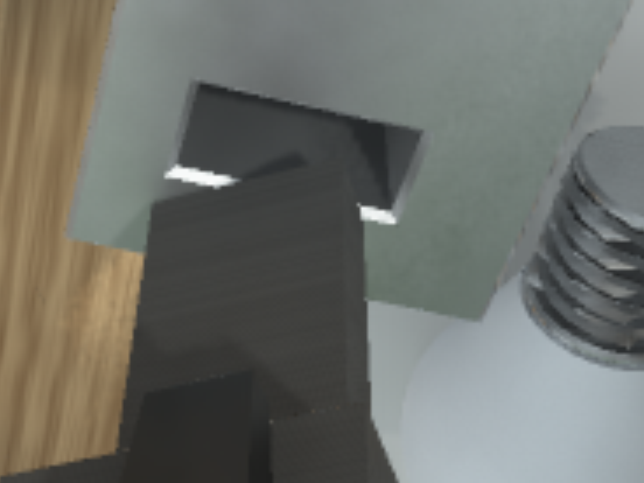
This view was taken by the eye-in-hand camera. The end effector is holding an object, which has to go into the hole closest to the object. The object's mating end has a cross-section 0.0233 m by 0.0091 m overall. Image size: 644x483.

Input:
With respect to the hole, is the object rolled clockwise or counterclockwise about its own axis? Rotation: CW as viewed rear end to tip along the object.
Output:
counterclockwise
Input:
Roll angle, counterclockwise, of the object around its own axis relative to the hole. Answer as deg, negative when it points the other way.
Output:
32.5
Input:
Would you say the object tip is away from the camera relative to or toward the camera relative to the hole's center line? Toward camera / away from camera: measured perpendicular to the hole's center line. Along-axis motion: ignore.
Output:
away
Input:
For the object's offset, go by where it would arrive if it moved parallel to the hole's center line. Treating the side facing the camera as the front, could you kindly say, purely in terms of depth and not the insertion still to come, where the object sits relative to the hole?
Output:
Behind it
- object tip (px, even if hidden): (258, 204)
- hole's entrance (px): (298, 154)
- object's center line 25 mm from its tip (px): (250, 357)
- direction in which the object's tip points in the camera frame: [0.01, -0.59, 0.80]
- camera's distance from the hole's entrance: 16.1 cm
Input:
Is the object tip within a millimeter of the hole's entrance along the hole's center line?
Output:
yes
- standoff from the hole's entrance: 0.3 mm
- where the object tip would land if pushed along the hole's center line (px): (258, 203)
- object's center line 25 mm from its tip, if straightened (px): (251, 355)
